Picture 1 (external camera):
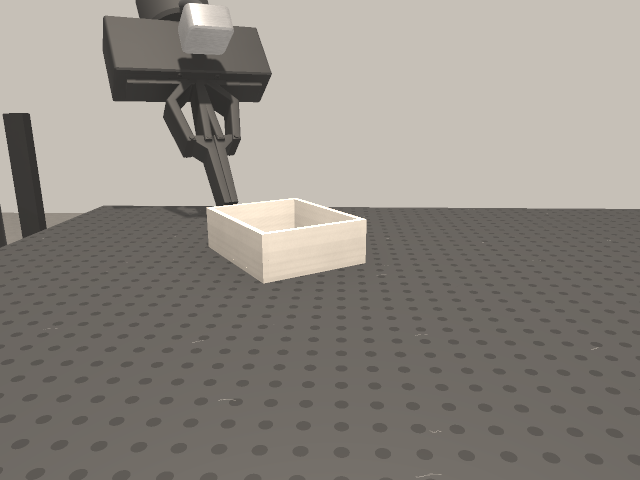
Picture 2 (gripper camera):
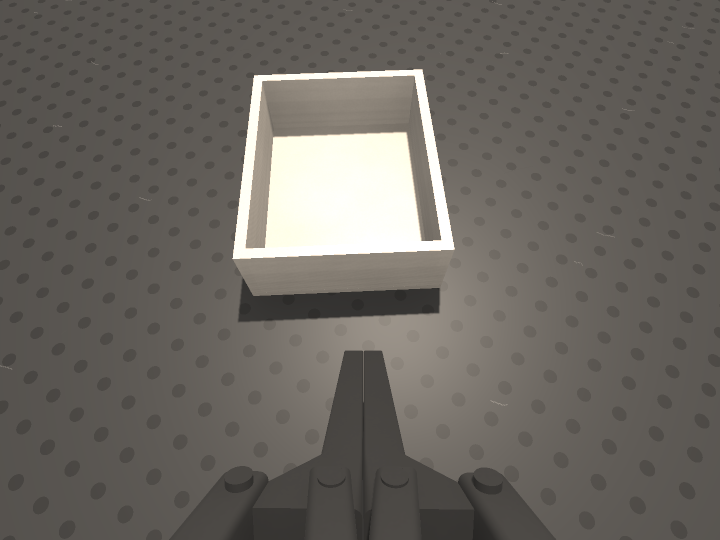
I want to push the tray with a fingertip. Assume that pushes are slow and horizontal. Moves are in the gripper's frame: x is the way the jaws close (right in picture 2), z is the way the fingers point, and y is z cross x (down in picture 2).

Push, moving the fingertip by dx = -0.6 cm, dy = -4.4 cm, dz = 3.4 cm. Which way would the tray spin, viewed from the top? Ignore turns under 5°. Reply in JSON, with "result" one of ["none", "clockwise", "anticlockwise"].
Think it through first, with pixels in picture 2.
The push goes from [363, 384] to [348, 237].
In picture 2, it goes mostly up.
The center of mass is at [342, 182]. Projected to the push's height, it's at [342, 170].
The push's line passes through the center of mass.
Pushing up, through the center of mass, slides it with almost no turn.
Answer: {"result": "none"}
